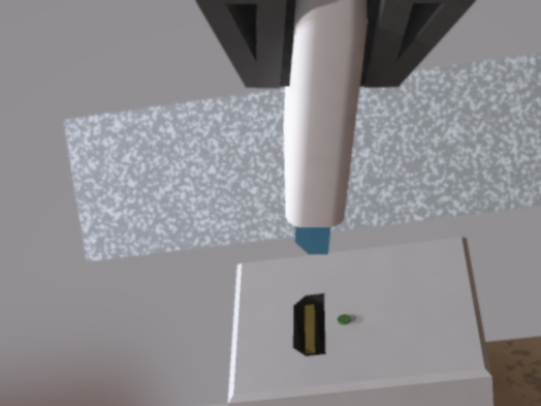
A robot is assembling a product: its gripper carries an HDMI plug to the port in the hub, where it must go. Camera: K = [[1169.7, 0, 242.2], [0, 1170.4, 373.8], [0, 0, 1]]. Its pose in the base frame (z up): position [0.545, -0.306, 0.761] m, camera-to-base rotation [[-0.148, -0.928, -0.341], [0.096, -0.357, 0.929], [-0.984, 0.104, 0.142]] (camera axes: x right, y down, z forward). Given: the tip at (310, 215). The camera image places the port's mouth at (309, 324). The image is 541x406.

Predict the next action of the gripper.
Tilt the HDMI plug's back end 8° left and 19° farther from the camera, pivoting on its tip. Move the HDMI plug 2.8 mm left and 2.4 mm closer to the camera. Then push it straight in.

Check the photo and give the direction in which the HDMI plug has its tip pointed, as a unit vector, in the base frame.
[-0.77, 0.62, 0.17]

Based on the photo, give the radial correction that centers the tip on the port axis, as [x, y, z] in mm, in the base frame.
[-0.9, -2.5, 2.5]

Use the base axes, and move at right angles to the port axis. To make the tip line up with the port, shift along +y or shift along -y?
-y
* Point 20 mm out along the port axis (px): (289, 212)
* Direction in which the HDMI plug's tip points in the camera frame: [0.00, 0.51, 0.86]
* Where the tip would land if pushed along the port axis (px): (325, 311)
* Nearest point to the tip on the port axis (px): (292, 228)
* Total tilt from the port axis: 20°
